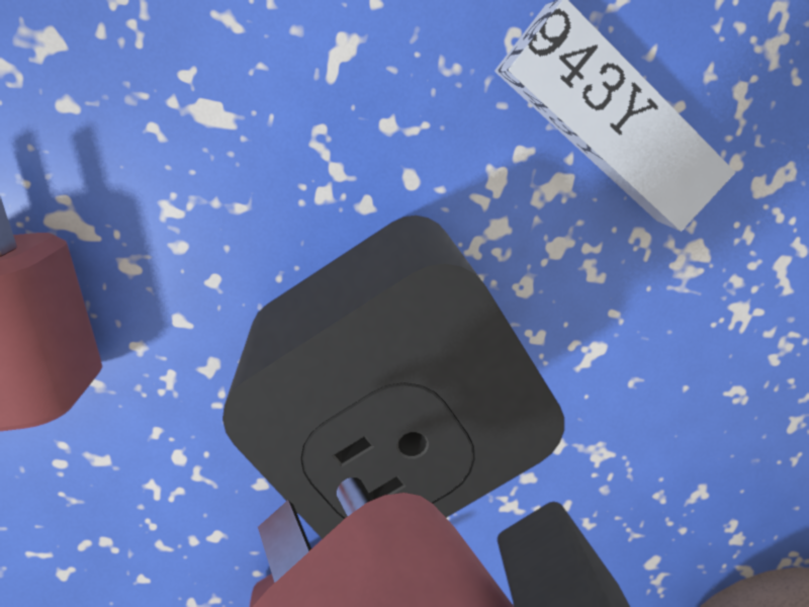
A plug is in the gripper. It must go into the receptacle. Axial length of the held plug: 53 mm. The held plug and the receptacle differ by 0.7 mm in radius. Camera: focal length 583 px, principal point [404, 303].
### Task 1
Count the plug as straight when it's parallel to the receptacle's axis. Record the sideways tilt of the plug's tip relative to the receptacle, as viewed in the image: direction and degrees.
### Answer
Left, 18°

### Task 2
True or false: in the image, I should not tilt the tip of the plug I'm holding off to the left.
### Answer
True

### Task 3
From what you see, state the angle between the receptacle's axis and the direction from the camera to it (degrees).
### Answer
36

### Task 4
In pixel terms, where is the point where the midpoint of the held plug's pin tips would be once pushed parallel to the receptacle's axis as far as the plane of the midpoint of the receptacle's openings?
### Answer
[324, 430]

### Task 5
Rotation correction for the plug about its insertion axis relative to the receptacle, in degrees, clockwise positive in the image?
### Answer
+2

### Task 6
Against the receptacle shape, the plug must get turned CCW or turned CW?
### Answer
CW

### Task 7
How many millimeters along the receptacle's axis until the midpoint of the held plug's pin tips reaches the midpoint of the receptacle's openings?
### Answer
24.4 mm

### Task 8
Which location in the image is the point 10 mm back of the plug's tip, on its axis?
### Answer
[341, 552]

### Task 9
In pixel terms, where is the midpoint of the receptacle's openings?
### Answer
[389, 459]

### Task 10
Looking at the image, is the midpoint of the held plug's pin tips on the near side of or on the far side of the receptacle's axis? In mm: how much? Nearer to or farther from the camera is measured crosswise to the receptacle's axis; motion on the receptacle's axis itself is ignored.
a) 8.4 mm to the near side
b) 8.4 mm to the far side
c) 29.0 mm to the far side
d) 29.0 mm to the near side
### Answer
a

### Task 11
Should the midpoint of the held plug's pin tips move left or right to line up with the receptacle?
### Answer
Right

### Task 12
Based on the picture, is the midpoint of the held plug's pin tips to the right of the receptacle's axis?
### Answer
No

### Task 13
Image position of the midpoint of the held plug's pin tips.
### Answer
[322, 511]
